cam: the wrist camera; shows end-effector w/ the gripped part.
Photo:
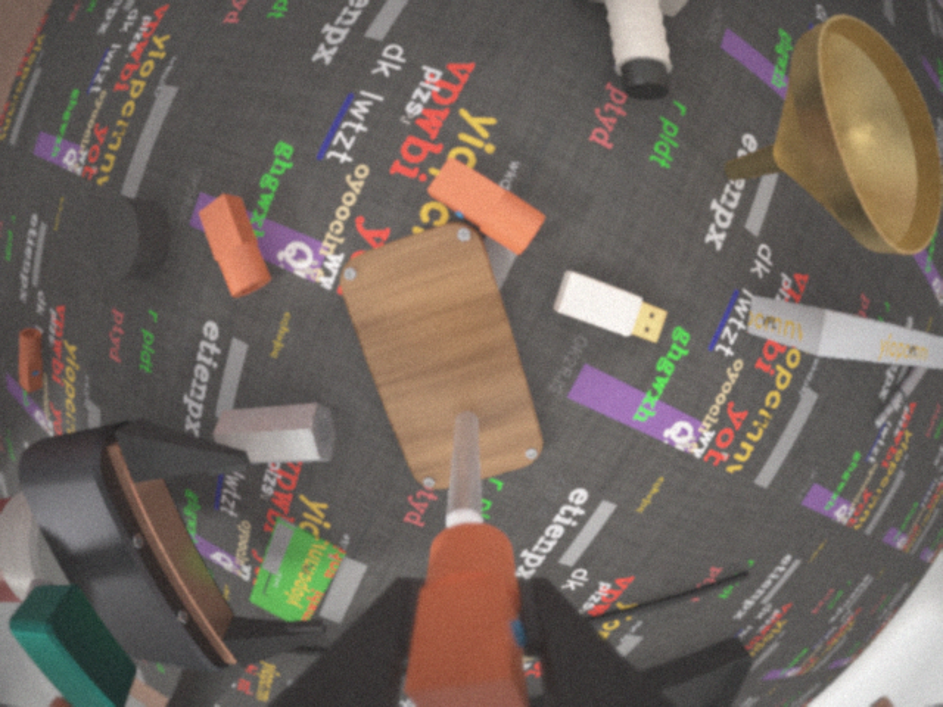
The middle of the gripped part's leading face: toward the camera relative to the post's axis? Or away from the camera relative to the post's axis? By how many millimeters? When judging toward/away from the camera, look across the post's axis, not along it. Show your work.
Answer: Leading end at (471, 554), post at (464, 525)
Gap along the axis ≈ 12.1 mm
Pushed straight on, it lands at (471, 518)
Its miss has a component of 7.2 px toward the camera
Scale that way ≈ 3.54 px/mm
Offset = 7.2 / 3.54 = 2.0 mm
=> toward, 2.0 mm
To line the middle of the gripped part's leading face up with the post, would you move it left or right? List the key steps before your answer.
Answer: Leading end at (471, 554), post at (464, 525)
Gap along the axis ≈ 12.1 mm
Pushed straight on, it lands at (471, 518)
Its miss has a component of 7.3 px right
Scale that way ≈ 4.57 px/mm
Offset = 7.3 / 4.57 = 1.6 mm
=> left
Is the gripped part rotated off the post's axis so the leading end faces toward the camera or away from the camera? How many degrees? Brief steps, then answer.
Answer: Leading end at (471, 554)
30 mm back along its center line: (471, 678)
If it were straight, that would be at (471, 686)
The difference has a component of 7.1 px toward the camera
At about 3.33 px/mm, that's 7.1 / 3.33 = 2.1 mm
Its back end leans asin(2.1 / 30) = 4° that way, so its leading end points away from the camera
=> away, 4°
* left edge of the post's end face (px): (448, 524)
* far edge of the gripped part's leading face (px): (471, 583)
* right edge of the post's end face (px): (479, 525)
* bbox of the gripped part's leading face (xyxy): [430, 521, 512, 583]
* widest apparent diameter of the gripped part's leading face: 81 px
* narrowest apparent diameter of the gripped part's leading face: 62 px
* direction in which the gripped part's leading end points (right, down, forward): [0.00, -0.15, 0.99]
